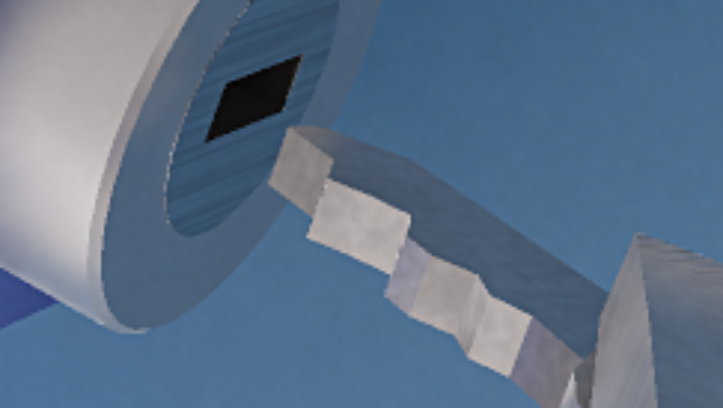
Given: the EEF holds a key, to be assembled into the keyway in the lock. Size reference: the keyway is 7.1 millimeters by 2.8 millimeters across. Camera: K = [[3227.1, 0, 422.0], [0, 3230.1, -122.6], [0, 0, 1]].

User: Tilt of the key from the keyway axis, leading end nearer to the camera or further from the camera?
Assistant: further

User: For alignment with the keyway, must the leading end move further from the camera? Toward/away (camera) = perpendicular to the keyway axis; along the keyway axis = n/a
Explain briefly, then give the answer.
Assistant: Leading end at (296, 155), keyway at (254, 96)
Gap along the axis ≈ 3.6 mm
Pushed straight in, it lands at (222, 115)
Its miss has a component of 19.2 px nearer to the camera
Scale that way ≈ 8.42 px/mm
Offset = 19.2 / 8.42 = 2.3 mm
So: yes

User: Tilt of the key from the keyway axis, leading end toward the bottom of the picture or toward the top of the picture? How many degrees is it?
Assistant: up, 5°
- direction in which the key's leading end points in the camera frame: [-0.66, -0.39, 0.64]
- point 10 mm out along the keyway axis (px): (458, 205)
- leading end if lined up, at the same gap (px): (327, 135)
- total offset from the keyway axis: 2.6 mm
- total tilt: 21°
